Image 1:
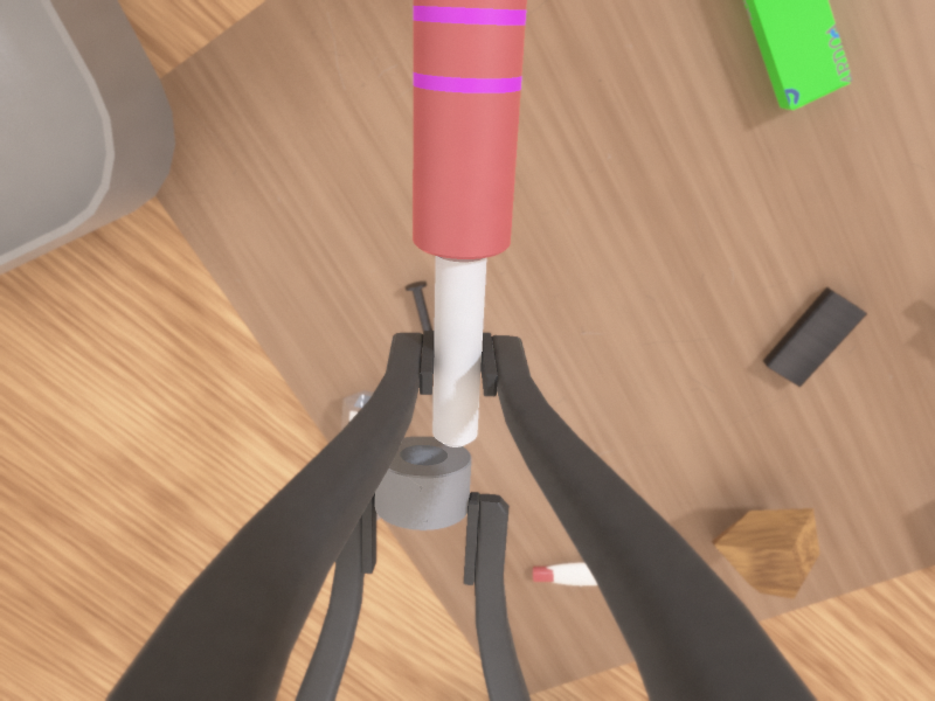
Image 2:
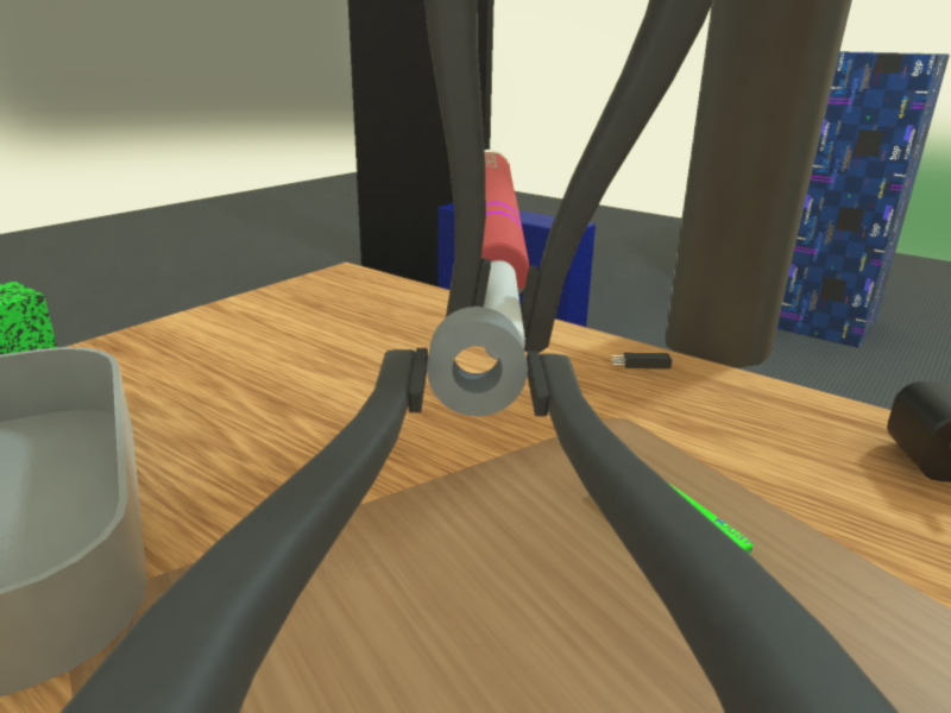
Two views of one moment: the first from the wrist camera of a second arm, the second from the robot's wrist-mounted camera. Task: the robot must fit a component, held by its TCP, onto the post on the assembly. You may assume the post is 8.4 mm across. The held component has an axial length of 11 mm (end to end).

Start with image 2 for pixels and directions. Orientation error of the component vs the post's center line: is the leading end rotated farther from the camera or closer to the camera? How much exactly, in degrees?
11 degrees farther

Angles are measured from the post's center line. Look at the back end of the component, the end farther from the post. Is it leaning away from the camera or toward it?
Toward it

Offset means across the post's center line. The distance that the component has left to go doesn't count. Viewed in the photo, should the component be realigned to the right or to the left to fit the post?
Right

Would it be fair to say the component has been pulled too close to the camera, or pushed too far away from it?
pulled

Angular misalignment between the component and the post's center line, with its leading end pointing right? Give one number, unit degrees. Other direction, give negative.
-1
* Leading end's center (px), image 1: x=424, y=454
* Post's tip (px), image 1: x=454, y=439
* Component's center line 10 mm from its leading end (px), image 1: x=422, y=501
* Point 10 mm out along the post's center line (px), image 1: x=453, y=482
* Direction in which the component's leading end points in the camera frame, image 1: [0.06, -0.96, -0.28]
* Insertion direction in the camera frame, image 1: [0.04, -0.89, -0.45]
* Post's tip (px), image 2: x=504, y=346
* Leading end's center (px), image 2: x=476, y=351
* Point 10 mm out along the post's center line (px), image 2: x=506, y=372
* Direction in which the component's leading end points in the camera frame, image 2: [-0.01, -0.32, 0.95]
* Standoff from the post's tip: 4 mm
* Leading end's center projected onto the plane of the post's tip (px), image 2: x=476, y=342
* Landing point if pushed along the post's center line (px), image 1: x=424, y=438
